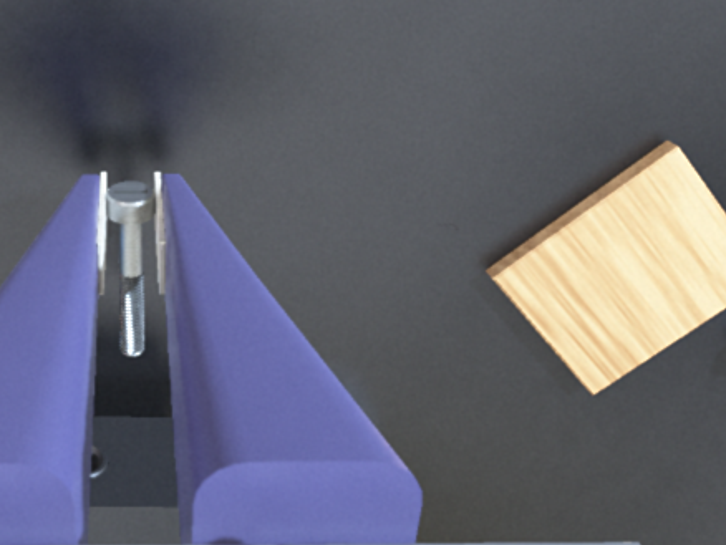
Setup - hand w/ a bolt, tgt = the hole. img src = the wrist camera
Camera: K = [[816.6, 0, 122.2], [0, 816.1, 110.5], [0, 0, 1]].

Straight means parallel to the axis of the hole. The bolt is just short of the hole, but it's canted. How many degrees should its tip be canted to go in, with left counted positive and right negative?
+3°
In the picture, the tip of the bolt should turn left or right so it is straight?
left
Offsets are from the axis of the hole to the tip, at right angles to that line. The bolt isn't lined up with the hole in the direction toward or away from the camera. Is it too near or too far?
Too far
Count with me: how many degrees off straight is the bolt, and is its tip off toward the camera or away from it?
3 degrees, away from the camera.
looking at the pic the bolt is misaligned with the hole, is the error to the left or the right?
to the right
